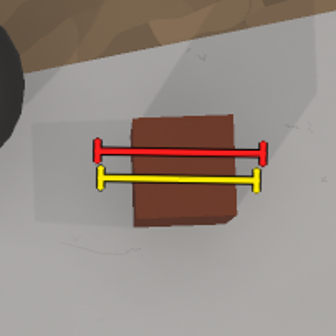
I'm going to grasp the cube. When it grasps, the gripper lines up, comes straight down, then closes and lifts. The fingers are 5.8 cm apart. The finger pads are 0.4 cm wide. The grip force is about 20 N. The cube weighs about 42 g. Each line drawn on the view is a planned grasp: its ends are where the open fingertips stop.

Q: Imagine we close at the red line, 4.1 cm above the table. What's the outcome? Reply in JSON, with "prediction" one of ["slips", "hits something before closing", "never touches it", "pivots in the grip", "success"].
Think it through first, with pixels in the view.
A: Open fingertips: (97, 150) and (263, 153)
Way in: clear.
Between the pads: nothing. They close 0.5 cm short of it.
Answer: {"prediction": "never touches it"}
